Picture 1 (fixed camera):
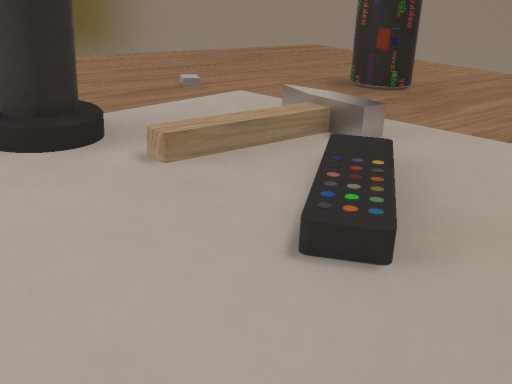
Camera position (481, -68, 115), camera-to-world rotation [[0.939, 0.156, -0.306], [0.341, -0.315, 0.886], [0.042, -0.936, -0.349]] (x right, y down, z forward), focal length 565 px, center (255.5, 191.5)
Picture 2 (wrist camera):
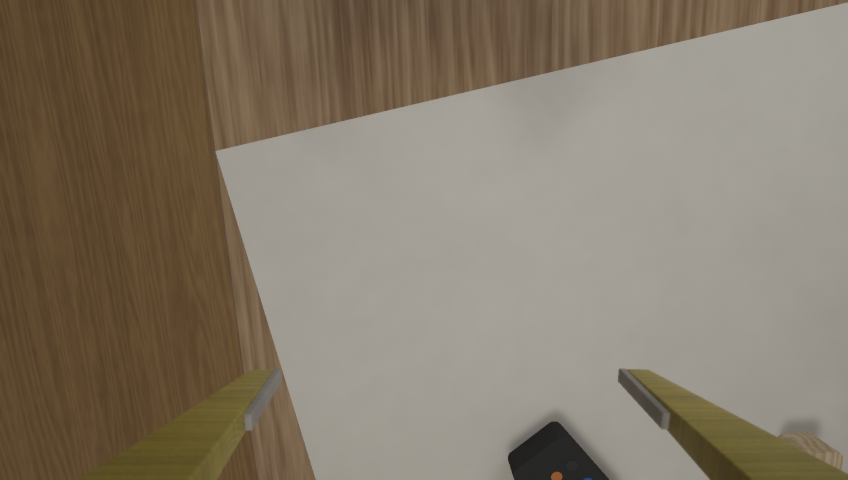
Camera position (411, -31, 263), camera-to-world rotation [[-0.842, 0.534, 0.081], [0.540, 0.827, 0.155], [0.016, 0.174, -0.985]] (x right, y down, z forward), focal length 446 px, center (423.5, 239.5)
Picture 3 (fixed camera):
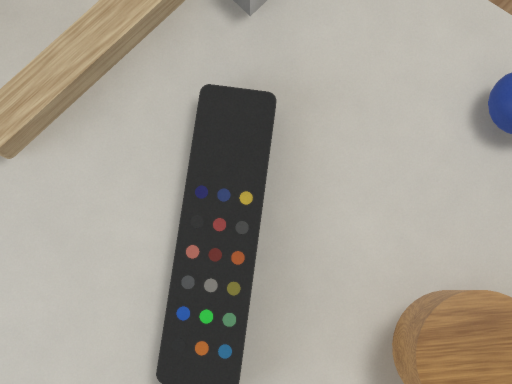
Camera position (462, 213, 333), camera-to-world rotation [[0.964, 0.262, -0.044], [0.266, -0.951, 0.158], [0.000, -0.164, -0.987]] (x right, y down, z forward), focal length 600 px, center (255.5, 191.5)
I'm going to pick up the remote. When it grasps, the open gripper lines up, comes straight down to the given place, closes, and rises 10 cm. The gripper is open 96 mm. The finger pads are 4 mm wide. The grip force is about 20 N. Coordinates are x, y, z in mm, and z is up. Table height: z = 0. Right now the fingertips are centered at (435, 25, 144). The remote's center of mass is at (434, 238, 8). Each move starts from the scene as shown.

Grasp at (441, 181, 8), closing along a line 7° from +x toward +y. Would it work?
Yes

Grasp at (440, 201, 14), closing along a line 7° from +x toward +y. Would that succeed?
Yes

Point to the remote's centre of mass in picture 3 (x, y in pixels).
(219, 233)

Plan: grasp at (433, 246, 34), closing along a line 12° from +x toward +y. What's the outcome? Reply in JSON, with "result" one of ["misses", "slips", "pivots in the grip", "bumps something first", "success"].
{"result": "misses"}

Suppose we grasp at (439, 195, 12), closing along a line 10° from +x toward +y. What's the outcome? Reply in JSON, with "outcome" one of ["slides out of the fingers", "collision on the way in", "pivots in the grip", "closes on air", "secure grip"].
{"outcome": "secure grip"}

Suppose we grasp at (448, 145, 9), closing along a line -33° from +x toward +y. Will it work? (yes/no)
no

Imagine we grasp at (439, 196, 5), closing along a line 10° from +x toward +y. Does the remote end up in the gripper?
Yes

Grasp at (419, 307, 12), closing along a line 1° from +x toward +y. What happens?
It's held firmly, and lifts cleanly.

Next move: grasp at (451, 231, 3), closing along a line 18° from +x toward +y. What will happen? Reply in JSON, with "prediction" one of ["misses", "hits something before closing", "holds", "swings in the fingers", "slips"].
{"prediction": "holds"}
